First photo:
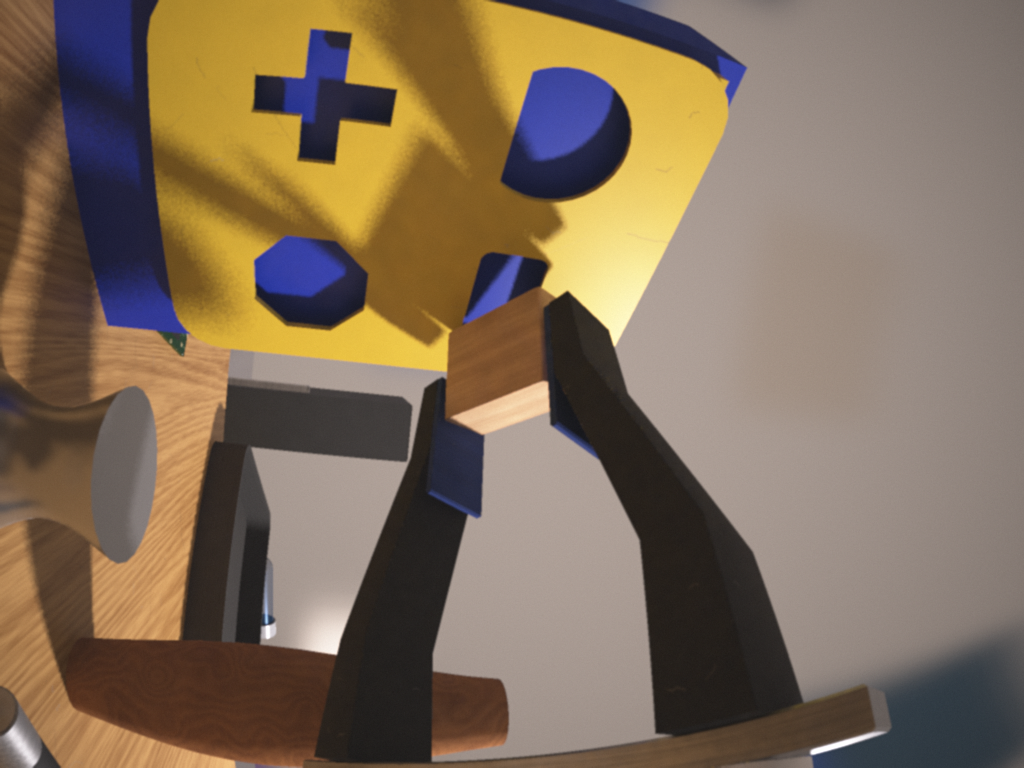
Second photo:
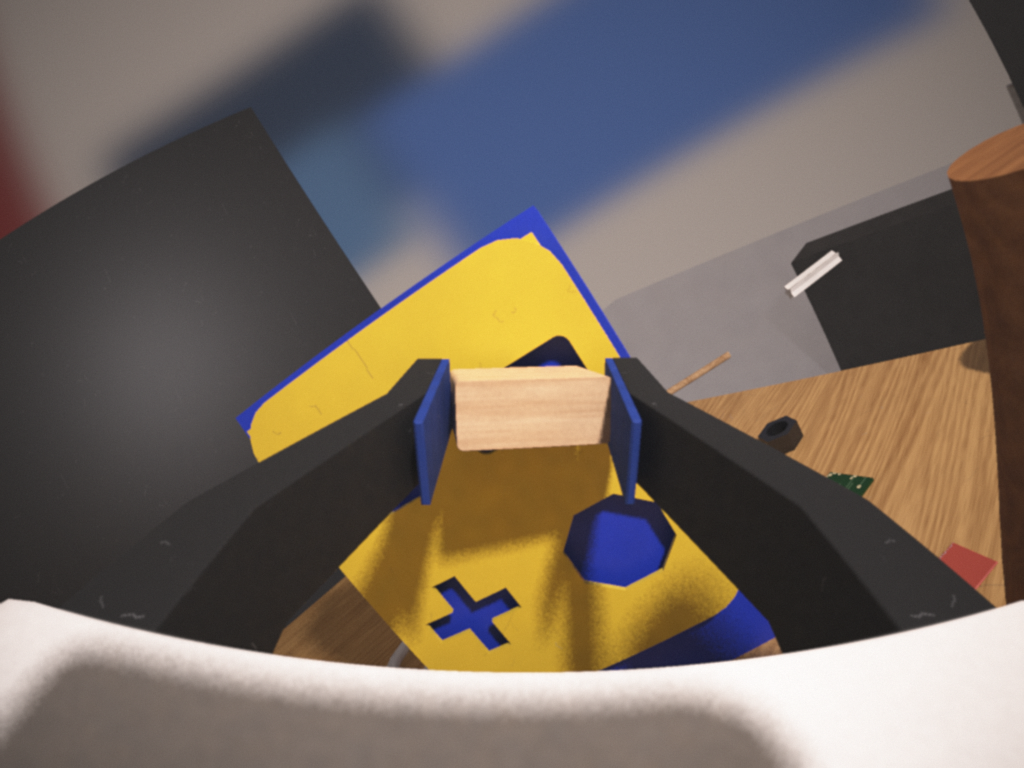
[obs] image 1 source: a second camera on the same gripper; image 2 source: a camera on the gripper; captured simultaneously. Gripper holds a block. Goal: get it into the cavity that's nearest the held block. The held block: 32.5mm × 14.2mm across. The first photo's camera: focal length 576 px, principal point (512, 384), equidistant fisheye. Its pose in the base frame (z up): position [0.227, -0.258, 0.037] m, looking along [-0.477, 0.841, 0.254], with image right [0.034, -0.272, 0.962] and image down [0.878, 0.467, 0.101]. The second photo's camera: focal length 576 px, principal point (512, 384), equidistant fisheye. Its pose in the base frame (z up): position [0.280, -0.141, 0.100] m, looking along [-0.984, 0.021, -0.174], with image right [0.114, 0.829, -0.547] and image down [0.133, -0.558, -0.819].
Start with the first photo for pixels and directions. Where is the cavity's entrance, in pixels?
(500, 309)
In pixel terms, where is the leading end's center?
(508, 321)
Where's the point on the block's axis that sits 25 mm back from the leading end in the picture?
(509, 409)
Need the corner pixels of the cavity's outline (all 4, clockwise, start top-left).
(483, 250), (551, 261), (514, 358), (454, 352)
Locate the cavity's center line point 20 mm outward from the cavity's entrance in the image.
(506, 363)
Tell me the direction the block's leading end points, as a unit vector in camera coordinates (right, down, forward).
[-0.02, -0.90, 0.44]
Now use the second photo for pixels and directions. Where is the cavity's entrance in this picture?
(521, 397)
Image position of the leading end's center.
(516, 396)
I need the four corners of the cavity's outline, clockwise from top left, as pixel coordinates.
(444, 404), (563, 330), (600, 389), (482, 458)
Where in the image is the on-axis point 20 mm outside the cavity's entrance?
(516, 422)
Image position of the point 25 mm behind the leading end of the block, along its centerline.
(535, 413)
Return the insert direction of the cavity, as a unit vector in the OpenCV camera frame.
[0.08, -0.26, 0.96]
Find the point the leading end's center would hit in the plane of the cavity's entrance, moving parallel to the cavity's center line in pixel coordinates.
(517, 391)
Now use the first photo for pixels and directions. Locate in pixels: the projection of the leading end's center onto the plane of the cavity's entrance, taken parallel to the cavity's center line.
(506, 310)
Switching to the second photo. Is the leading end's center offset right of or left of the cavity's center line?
Left
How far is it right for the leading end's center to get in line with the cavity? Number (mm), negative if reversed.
1.3
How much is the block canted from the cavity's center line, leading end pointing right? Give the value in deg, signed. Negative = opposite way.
-11
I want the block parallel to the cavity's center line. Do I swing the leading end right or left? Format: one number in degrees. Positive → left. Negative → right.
-11
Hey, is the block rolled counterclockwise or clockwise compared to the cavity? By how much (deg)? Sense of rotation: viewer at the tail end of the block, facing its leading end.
Clockwise, 33 degrees
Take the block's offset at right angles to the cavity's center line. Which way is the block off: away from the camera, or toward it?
toward
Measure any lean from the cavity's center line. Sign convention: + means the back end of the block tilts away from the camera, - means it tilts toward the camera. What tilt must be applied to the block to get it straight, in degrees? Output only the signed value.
+11
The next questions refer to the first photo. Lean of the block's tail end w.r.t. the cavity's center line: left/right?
Left
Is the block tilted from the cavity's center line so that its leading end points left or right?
Right
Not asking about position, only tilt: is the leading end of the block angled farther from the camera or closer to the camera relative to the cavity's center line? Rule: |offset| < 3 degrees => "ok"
Closer
